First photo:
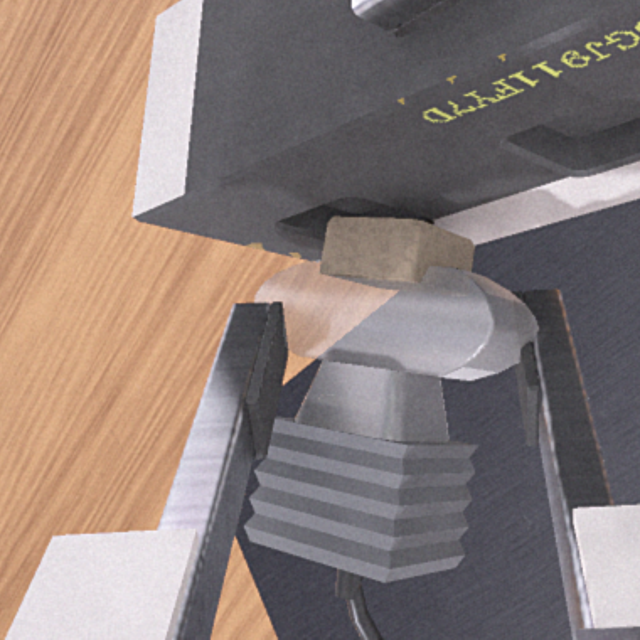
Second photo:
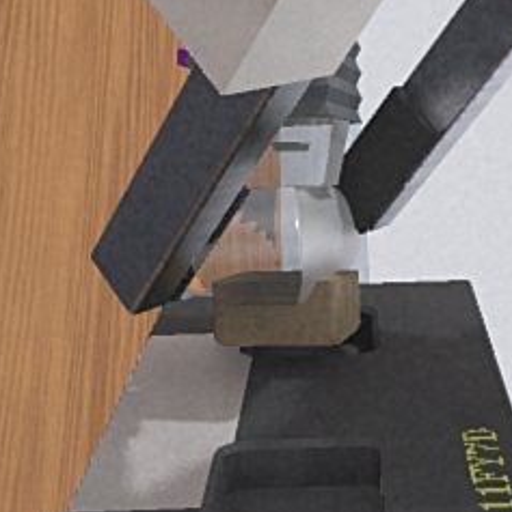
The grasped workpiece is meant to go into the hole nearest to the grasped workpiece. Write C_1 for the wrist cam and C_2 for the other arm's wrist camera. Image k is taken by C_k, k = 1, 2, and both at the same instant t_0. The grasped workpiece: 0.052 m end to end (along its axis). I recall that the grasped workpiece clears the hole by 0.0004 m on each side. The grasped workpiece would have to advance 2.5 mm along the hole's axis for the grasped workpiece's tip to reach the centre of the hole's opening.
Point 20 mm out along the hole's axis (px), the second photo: (305, 213)
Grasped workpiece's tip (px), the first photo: (403, 229)
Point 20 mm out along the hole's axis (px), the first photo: (353, 336)
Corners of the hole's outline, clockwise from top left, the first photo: (272, 225), (351, 196), (435, 222), (357, 247)
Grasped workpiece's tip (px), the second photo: (290, 336)
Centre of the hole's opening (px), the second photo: (311, 329)
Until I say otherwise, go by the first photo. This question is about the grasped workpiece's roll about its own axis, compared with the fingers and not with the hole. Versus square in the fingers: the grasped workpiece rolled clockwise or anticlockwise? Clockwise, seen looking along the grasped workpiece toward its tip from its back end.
Anticlockwise
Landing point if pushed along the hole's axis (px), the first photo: (403, 215)
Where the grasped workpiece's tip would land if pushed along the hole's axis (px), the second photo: (291, 351)
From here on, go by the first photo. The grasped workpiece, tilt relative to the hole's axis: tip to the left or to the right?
Right
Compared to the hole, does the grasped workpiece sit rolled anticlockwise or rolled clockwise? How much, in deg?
Clockwise, 10°
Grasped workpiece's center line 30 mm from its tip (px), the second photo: (283, 145)
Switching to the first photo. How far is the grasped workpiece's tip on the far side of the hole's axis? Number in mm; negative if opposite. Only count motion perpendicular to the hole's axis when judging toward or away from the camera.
-5
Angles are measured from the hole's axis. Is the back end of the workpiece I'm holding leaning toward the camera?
No.
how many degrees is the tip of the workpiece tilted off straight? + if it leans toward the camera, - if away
+10°
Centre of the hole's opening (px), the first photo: (354, 224)
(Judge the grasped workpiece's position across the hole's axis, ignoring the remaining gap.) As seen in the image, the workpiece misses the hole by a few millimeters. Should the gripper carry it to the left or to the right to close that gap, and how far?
To the left, 9 mm
